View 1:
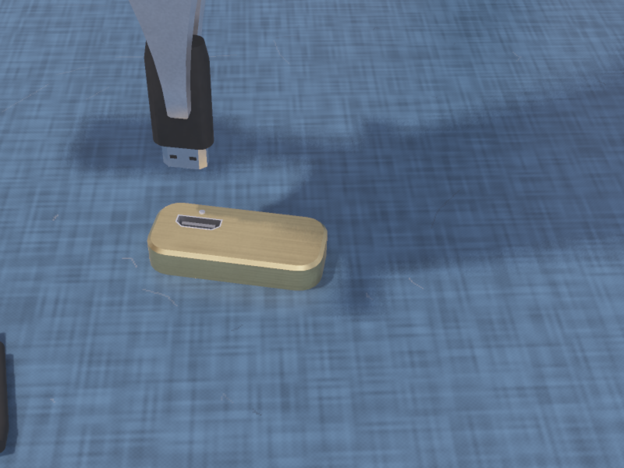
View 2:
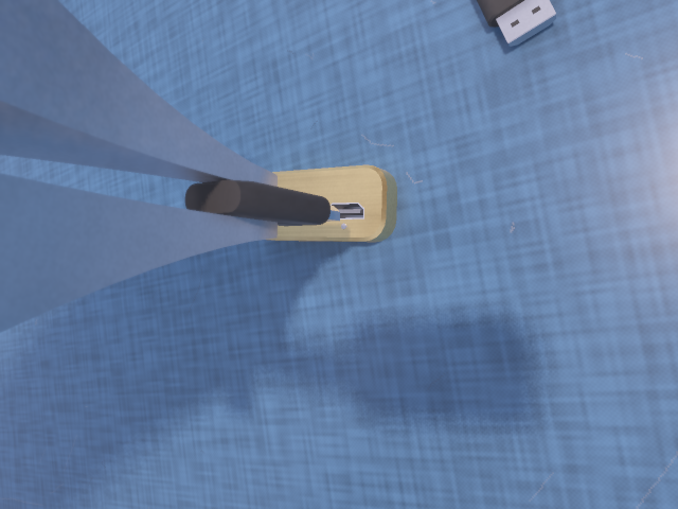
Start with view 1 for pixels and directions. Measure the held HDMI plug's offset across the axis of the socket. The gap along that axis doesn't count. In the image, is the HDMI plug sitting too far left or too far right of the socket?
Left

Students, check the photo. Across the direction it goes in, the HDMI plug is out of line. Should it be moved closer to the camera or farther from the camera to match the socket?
Closer

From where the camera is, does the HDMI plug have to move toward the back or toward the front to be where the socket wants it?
front

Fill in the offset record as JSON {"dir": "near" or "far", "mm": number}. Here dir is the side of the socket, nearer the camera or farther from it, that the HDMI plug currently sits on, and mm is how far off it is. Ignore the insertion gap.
{"dir": "far", "mm": 3.8}
